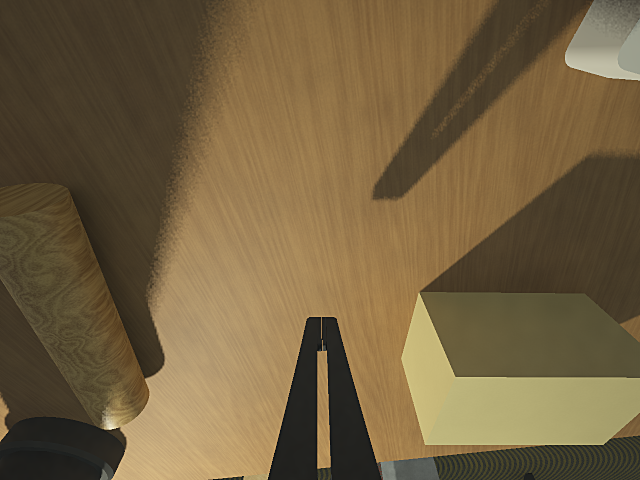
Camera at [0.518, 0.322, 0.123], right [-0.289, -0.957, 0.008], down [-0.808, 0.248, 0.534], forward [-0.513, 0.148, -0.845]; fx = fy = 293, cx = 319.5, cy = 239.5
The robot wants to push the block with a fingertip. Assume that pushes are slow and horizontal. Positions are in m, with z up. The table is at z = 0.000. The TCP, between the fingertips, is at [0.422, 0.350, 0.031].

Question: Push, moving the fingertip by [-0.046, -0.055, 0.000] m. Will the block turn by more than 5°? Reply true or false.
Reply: false
